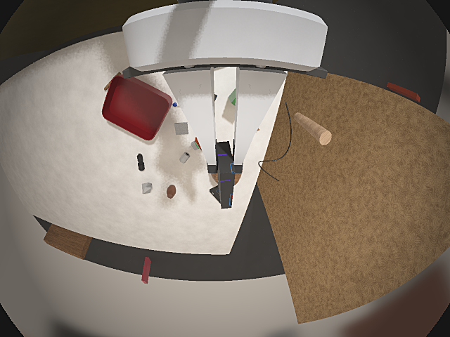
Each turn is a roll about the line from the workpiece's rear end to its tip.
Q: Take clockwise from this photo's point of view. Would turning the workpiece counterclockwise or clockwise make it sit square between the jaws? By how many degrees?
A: Clockwise, 8°
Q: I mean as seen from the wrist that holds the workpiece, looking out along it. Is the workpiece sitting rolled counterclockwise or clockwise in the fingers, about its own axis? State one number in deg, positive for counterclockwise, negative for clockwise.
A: 8
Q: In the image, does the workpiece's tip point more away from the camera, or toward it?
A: Away
